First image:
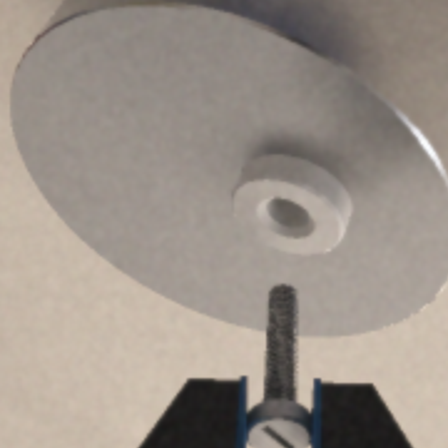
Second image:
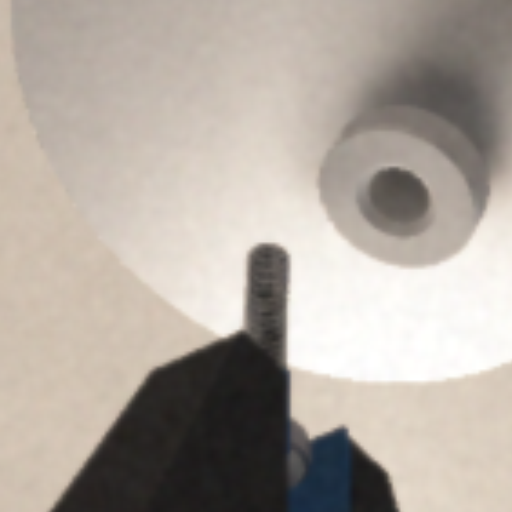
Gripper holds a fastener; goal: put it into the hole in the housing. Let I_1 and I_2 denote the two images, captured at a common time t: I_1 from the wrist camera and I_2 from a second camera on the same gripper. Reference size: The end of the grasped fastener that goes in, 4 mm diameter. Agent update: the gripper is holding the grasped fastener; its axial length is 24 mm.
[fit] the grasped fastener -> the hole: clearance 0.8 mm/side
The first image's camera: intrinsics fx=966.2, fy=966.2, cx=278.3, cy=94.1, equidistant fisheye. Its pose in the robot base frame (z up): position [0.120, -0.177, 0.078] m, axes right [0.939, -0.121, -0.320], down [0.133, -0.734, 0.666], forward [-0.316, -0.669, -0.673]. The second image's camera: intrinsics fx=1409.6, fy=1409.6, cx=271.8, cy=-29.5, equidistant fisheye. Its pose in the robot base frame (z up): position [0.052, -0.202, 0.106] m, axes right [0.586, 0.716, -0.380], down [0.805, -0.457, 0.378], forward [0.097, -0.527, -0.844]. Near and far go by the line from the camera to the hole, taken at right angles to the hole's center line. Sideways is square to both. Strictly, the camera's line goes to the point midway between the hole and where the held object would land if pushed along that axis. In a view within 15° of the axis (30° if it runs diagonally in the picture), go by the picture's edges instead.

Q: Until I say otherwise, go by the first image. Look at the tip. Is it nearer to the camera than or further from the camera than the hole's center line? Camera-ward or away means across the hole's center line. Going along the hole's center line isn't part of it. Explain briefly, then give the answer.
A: The first image: tip at [283, 294], hole at [285, 218]
The second image: tip at [268, 257], hole at [395, 200]
Let g be the gap along the axis, d the offset away from the first image's camera, and s the offset to the right in the first image
s ≈ 3.3 mm
In the first image it looks 9.2 mm out along the axis: 0.81 g + 0.58 d - 0.01 s = 9.2
In the second image it looks -7.1 mm across the axis (right is positive): -0.74 d + 0.68 s = -7.1
Solving: g = 2.4 mm, d = 12.6 mm
=> Further

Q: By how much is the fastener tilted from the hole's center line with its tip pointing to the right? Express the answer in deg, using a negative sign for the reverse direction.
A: -13

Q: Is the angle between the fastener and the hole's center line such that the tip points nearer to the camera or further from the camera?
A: Further
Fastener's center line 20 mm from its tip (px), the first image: [279, 411]
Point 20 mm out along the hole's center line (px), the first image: [227, 354]
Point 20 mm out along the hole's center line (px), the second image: [311, 338]
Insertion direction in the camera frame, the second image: [0.38, -0.38, 0.84]
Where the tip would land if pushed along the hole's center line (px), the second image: [277, 244]
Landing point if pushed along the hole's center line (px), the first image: [288, 280]
